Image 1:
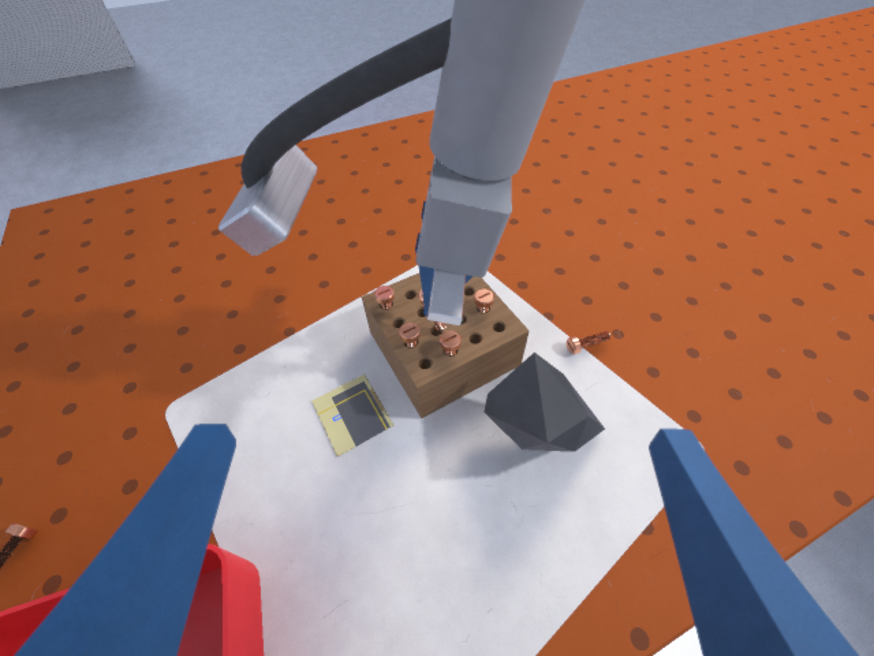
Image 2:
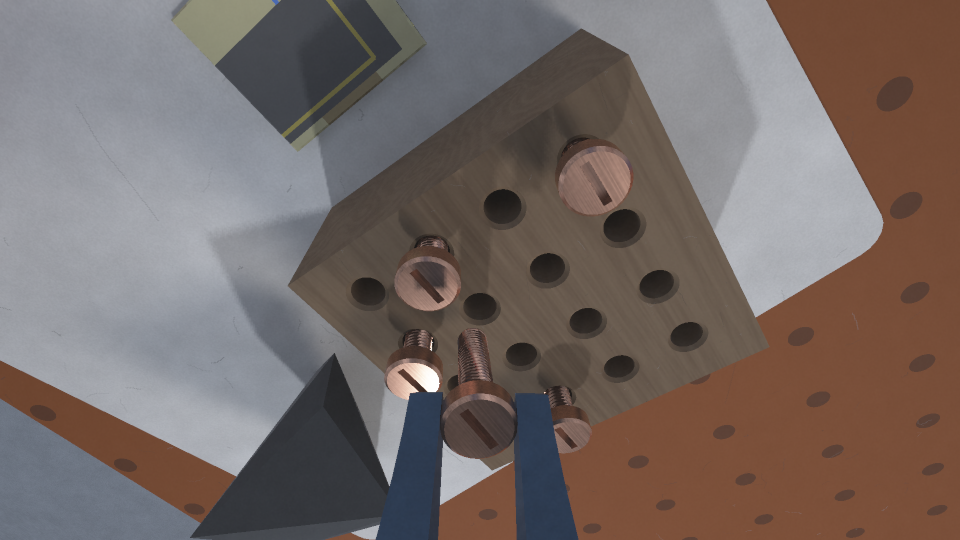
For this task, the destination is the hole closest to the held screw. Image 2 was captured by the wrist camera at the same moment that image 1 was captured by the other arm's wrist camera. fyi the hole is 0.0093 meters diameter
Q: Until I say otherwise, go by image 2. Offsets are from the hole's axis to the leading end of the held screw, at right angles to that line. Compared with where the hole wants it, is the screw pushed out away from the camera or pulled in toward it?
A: Pushed out
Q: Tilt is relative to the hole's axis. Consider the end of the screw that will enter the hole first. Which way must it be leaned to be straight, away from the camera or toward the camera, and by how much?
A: Toward the camera, 13°
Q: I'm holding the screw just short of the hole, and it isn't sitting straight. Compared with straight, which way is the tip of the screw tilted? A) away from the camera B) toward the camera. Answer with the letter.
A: A
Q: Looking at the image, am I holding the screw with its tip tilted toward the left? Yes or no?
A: Yes
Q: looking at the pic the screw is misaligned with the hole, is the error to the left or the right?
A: to the left
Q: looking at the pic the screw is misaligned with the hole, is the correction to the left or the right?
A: to the right
